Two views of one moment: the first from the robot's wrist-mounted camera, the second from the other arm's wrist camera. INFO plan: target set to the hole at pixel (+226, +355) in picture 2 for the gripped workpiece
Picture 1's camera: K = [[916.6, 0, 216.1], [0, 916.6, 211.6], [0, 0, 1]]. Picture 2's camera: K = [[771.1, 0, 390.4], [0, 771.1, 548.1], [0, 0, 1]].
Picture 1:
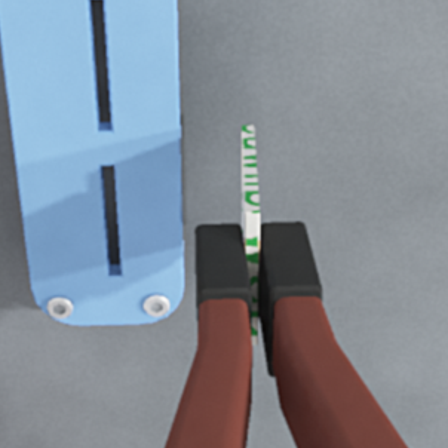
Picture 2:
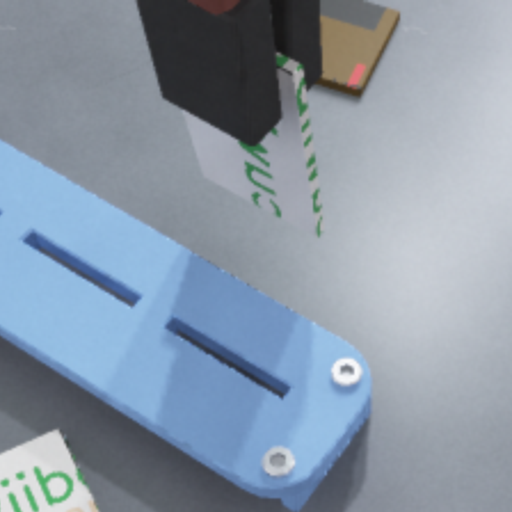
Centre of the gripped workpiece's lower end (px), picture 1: (247, 185)
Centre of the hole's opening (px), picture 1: (111, 223)
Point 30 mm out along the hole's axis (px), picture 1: (98, 316)
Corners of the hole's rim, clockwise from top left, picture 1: (99, 166), (114, 165), (121, 276), (108, 276)
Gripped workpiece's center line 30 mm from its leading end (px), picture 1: (251, 274)
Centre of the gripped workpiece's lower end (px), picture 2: (263, 203)
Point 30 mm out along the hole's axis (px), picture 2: (185, 230)
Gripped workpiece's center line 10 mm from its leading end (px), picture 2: (253, 158)
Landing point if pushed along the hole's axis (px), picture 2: (267, 223)
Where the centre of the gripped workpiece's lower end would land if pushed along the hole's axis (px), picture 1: (246, 173)

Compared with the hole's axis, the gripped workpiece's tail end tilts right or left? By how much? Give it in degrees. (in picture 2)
Left, 2 degrees

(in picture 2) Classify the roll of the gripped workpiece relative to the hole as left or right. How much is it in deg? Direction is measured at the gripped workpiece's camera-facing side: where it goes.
Right, 1 degree

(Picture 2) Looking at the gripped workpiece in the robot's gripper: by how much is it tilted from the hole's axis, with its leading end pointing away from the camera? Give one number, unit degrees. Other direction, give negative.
+1

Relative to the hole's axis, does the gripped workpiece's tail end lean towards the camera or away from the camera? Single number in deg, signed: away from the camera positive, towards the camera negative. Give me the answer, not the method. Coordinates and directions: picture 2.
-1

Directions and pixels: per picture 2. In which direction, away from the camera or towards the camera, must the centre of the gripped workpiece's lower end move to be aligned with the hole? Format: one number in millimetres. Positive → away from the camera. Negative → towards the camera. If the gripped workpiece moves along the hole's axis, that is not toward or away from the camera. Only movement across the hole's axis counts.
-25
